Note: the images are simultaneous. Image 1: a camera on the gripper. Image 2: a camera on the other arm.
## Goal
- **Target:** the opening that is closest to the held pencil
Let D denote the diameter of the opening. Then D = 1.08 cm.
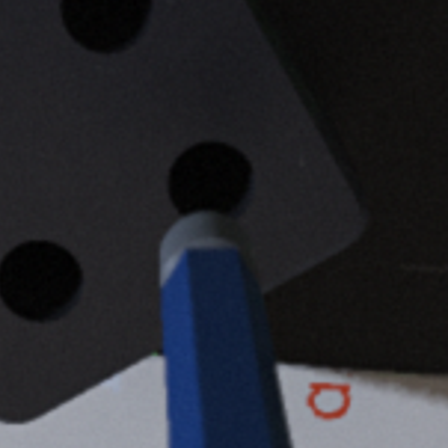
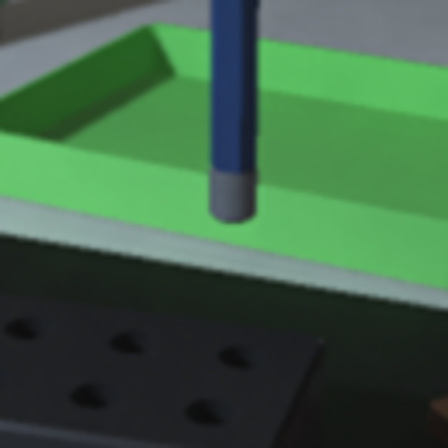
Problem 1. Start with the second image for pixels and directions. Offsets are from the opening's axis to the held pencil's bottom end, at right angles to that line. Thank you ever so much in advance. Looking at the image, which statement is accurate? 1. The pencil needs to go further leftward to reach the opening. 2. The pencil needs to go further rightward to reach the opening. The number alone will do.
2
